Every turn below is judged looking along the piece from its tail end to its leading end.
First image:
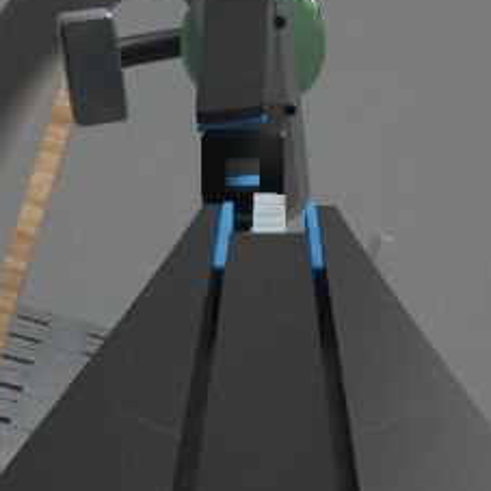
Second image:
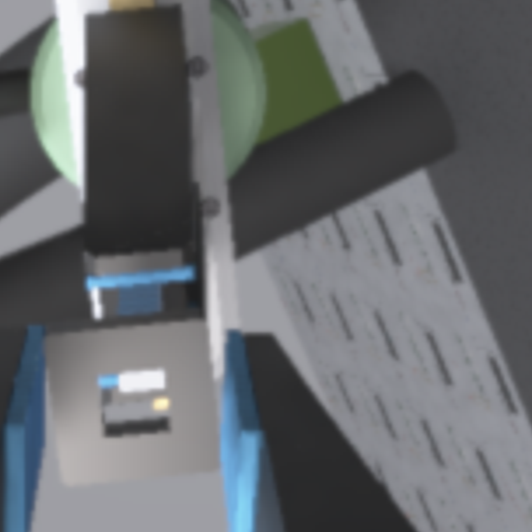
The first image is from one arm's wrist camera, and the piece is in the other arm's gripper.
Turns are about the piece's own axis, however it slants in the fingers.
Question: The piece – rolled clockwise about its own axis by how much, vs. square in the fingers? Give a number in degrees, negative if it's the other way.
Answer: -7
